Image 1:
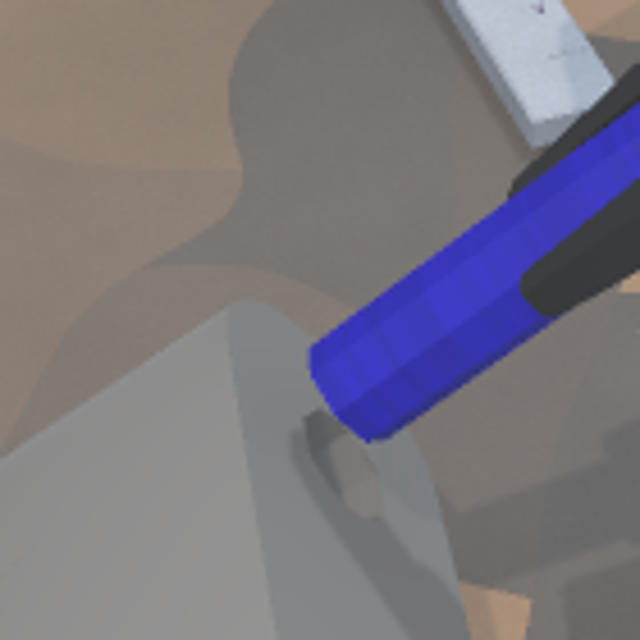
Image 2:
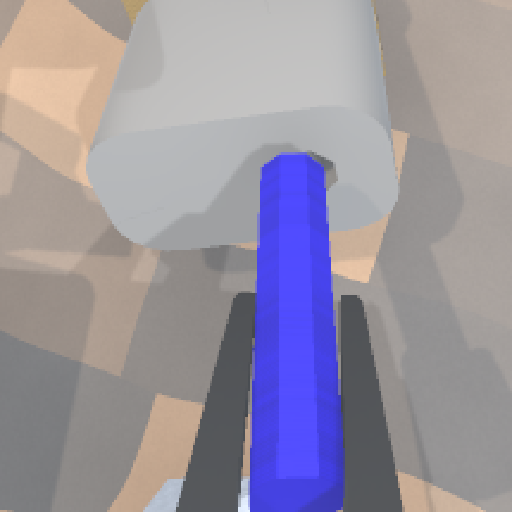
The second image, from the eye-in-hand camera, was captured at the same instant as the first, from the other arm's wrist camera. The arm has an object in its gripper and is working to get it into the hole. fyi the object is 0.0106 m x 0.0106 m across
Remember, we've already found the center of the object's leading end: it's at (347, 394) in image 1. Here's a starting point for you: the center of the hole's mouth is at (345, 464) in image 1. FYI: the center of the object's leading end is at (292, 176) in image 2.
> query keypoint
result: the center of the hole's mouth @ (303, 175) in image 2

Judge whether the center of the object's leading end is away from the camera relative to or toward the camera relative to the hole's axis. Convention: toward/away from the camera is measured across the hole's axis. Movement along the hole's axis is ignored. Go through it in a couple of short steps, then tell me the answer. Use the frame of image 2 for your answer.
Image 2: tip at (292, 176), hole at (303, 175)
Image 1: tip at (347, 394), hole at (345, 464)
Let g be the gap along the axis, d the offset away from image 2's camera, and s the offset to the right in image 2
s ≈ -1.9 mm
In image 2 it looks 0.2 mm out along the axis: 0.78 g + 0.62 d + 0.01 s = 0.2
In image 1 it looks -5.5 mm across the axis (down is positive): 0.83 d - 0.56 s = -5.5
Solving: g = 6.6 mm, d = -7.9 mm
=> Toward
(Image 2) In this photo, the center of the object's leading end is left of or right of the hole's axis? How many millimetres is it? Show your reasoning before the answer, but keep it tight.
Tip at (292, 176), hole at (303, 175)
Gap along the axis ≈ 6.6 mm
Pushed straight in, it lands at (293, 145)
Its miss has a component of 10.6 px left
Scale that way ≈ 5.54 px/mm
Offset = 10.6 / 5.54 = 1.9 mm
=> Left, 1.9 mm
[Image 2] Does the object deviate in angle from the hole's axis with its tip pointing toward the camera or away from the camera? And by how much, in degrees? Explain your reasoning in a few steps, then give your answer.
If it were straight, the object would be seen about 51° from end-on
It's seen about 49° from end-on
Its back end leans 51 - 49 = 2° toward the camera, so its tip points away from the camera
=> Away, 2°
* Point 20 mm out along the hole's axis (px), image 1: (506, 364)
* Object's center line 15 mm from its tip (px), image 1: (468, 307)
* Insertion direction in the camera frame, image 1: [-0.83, 0.46, 0.32]
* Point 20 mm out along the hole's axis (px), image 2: (302, 280)
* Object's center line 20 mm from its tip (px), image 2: (294, 288)
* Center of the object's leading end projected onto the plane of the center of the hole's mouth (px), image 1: (293, 429)
